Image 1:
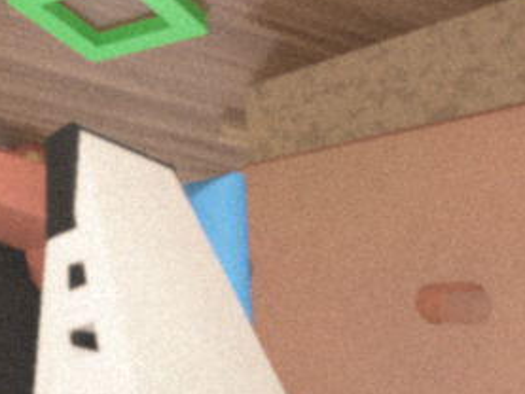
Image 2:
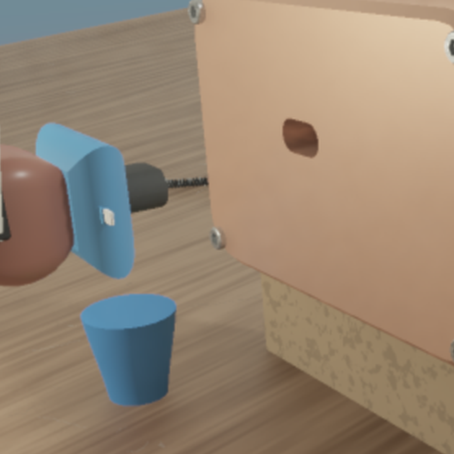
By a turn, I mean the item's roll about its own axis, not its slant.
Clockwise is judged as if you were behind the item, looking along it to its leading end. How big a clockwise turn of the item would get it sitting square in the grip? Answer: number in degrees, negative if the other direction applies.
-11
